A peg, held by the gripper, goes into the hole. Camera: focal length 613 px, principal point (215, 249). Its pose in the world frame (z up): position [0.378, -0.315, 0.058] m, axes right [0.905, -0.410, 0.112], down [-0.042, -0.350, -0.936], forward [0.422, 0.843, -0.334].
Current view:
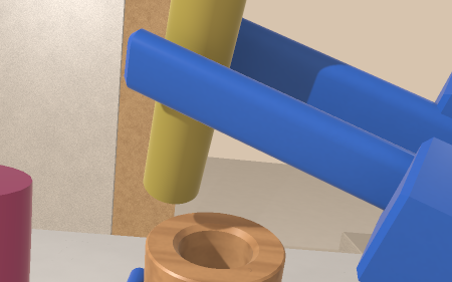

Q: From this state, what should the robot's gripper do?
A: Swing the peg's rear end 7° left and 17° away from the camera, pivoting on its leading end. Shift the peg 9 mm right and 9 mm toward the camera. Then guide it straight in.
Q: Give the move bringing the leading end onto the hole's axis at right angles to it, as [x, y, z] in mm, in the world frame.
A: [5.2, -11.8, -1.7]
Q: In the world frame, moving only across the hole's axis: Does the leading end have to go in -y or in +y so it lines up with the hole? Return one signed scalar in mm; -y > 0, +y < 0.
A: 12
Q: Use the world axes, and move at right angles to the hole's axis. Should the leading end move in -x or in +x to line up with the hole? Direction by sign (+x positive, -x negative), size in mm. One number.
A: 5
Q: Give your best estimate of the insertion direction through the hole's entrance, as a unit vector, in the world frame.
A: [0.10, 0.18, -0.98]
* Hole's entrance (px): (216, 244)
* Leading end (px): (171, 183)
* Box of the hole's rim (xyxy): [178, 226, 253, 265]
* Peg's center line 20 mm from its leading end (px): (188, 98)
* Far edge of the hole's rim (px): (216, 226)
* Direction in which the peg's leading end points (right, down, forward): [-0.20, 0.65, 0.73]
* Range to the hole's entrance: 11.6 cm
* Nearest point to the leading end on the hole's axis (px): (220, 209)
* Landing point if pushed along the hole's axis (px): (169, 217)
